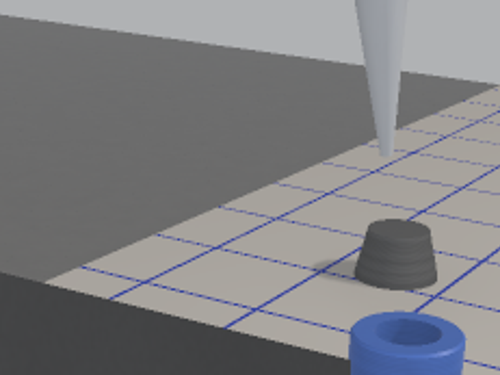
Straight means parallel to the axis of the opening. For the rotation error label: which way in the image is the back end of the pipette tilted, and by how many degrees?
Left, 5.8°
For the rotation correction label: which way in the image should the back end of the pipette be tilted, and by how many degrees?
Right, 5.8°
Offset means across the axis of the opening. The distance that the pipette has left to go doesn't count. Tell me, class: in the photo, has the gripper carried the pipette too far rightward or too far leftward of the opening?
It has carried it too far leftward.
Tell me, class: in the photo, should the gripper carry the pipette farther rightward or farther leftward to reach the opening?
It should carry it farther rightward.
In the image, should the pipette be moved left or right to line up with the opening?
Right
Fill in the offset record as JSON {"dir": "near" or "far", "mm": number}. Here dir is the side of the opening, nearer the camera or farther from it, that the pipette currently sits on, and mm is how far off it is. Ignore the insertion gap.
{"dir": "far", "mm": 9.8}
